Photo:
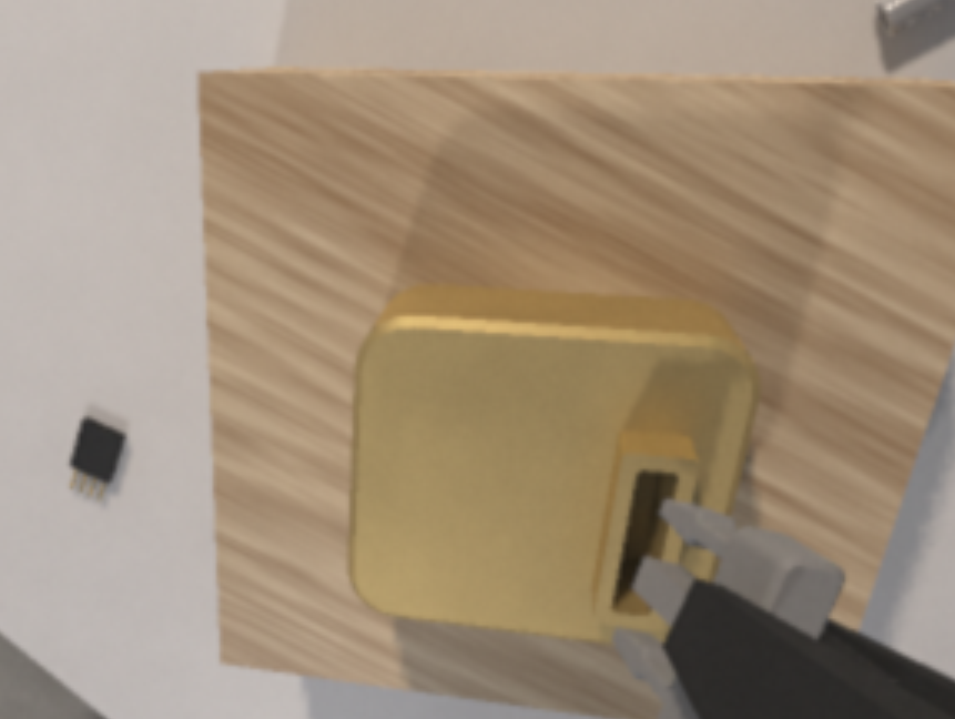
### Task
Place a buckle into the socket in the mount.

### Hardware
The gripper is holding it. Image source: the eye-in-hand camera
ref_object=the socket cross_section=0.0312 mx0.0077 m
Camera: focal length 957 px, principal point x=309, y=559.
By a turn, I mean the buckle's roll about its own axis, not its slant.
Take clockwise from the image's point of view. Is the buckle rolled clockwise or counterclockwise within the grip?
counterclockwise
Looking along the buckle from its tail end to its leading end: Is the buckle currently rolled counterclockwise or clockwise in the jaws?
counterclockwise
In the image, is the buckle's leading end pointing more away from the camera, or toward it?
away
